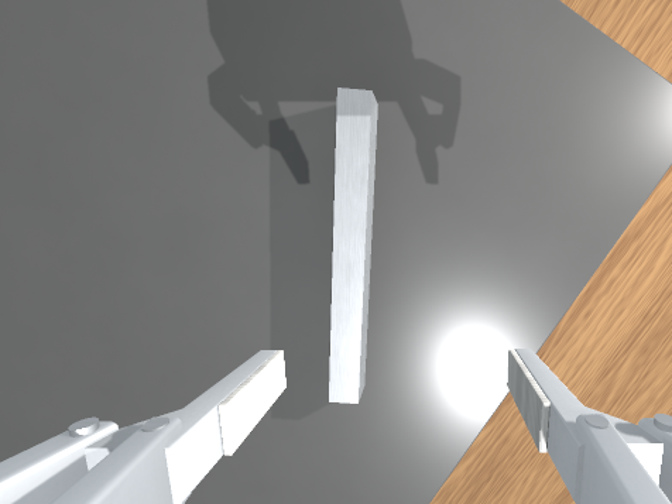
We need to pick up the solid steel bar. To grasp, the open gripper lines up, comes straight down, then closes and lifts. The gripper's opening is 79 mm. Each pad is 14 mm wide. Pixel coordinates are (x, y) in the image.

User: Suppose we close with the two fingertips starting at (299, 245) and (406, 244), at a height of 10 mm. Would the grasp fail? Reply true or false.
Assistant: false
